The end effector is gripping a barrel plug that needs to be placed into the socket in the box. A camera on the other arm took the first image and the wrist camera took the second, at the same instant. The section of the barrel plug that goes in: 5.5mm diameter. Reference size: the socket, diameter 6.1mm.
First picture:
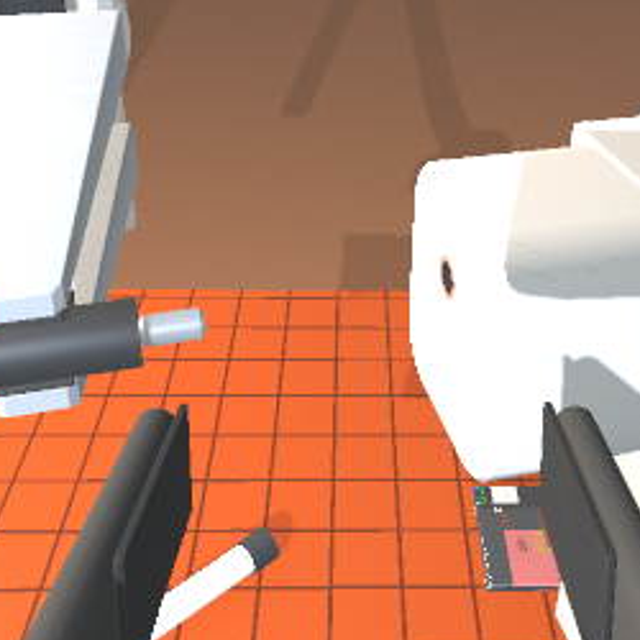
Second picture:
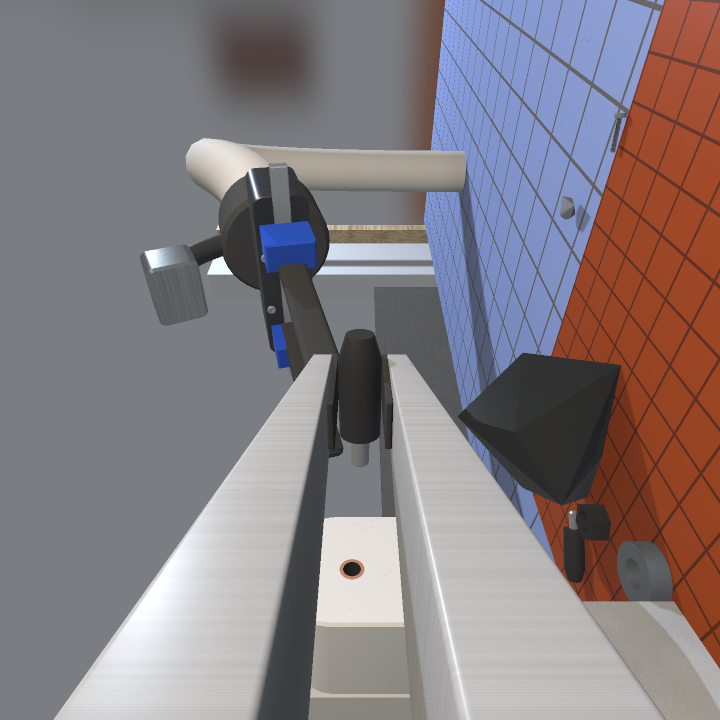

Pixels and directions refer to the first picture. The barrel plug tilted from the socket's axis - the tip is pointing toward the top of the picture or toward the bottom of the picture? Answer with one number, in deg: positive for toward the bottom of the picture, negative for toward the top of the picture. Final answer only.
0
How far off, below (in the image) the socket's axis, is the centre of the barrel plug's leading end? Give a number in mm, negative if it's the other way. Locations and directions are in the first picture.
1.8
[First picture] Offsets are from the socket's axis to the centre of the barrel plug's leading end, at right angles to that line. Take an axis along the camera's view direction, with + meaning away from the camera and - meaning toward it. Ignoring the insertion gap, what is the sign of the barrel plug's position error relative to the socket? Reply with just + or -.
+
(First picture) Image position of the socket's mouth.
(447, 277)
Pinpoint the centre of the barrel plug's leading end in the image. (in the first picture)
(204, 322)
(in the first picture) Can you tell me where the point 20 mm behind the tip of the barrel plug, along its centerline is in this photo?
(84, 339)
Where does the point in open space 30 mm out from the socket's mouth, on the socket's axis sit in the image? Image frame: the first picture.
(287, 300)
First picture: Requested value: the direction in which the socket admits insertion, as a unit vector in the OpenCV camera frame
[0.96, -0.10, 0.27]
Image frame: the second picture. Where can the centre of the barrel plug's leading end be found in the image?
(360, 463)
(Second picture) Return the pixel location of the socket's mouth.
(352, 569)
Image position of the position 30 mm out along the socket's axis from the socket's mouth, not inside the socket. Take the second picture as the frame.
(351, 499)
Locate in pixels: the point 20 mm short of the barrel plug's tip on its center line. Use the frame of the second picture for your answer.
(360, 405)
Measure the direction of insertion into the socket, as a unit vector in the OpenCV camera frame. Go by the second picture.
[0.00, 0.91, 0.42]
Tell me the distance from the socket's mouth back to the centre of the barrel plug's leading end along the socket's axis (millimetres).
44.5
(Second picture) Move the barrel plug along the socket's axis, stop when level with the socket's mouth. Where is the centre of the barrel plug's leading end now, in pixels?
(360, 570)
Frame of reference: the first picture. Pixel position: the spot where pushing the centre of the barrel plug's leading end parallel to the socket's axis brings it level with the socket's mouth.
(445, 288)
